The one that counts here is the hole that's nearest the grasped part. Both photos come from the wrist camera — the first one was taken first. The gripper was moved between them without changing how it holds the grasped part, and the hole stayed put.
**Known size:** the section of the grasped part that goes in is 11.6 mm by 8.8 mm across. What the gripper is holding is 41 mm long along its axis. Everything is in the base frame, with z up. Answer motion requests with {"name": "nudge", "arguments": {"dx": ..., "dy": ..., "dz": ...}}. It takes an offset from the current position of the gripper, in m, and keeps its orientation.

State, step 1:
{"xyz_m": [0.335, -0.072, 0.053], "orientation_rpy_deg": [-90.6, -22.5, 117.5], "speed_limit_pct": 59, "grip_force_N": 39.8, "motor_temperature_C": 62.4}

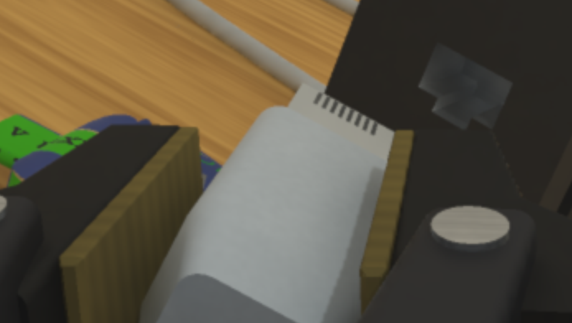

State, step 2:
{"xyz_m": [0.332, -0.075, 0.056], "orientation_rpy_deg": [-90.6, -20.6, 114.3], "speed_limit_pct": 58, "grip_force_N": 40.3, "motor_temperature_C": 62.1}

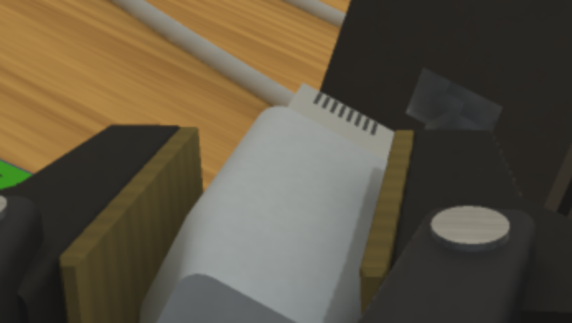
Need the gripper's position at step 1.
[0.335, -0.072, 0.053]
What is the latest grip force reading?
40.3 N
